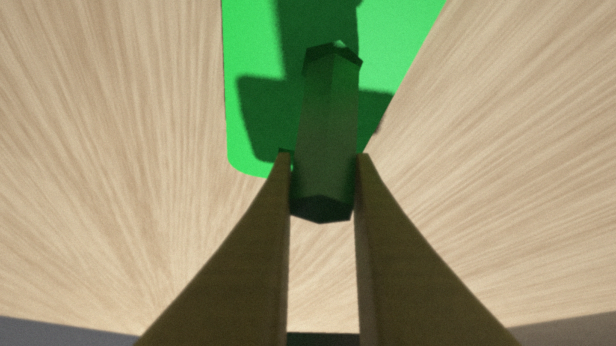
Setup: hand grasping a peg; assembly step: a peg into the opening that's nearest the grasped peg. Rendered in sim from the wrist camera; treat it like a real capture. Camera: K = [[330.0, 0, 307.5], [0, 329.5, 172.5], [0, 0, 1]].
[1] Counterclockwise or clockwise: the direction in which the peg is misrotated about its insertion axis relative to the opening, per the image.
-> counterclockwise
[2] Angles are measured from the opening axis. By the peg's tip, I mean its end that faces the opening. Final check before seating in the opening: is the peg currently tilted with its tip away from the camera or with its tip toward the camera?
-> It is tilted with its tip 3° toward the camera.
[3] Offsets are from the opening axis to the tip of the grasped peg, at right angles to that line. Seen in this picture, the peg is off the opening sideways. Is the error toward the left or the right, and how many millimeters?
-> Toward the right, 0.6 mm
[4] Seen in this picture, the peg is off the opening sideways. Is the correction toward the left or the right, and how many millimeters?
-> Toward the left, 0.6 mm
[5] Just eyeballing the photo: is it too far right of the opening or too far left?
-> It's too far right.
